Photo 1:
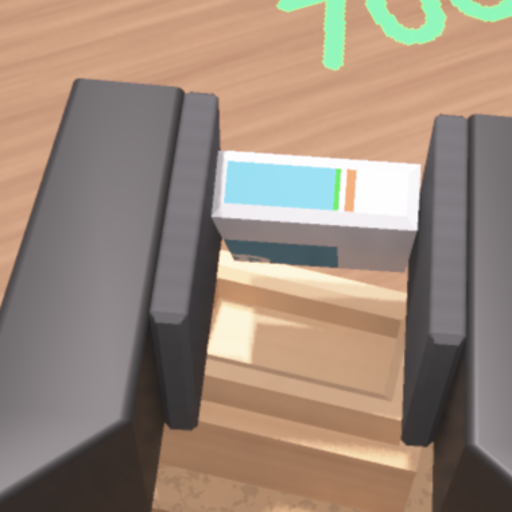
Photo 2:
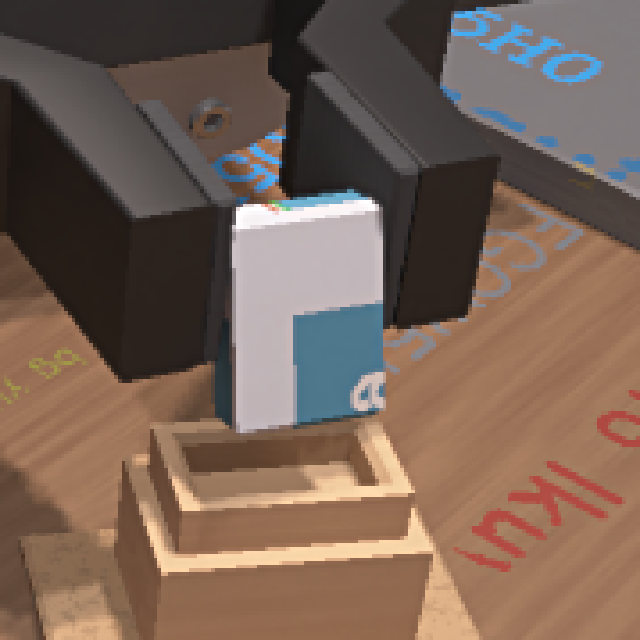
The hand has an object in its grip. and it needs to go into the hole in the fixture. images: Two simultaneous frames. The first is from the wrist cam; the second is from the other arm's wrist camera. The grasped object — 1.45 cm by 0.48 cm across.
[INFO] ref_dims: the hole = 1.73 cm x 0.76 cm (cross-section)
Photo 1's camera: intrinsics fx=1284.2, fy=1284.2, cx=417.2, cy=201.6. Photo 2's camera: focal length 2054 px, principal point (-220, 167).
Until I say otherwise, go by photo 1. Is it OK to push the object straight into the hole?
No. Tilt the object's rear end 2 degrees to the right and 20 degrees away from the viewer, pivoting on its bottom. Turn it 10 degrees clockwise, as seen from its rear end. Shift the object 0.13 cm to the left and 0.44 cm toward the viewer. Then slide it straight in.
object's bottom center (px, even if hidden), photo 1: (322, 241)
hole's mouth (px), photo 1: (299, 330)
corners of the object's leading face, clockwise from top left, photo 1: (248, 218), (397, 228), (395, 264), (245, 253)
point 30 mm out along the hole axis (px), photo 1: (313, 138)
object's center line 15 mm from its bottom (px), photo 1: (318, 204)
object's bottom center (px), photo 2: (298, 421)
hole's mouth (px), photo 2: (280, 458)
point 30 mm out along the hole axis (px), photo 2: (317, 199)
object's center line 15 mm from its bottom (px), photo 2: (296, 263)
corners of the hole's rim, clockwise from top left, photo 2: (181, 438), (356, 425), (381, 478), (201, 492)
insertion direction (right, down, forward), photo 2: [0.03, 0.83, 0.55]
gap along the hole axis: 0.86 cm
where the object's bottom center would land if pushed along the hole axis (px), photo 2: (288, 491)
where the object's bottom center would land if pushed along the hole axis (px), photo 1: (317, 288)
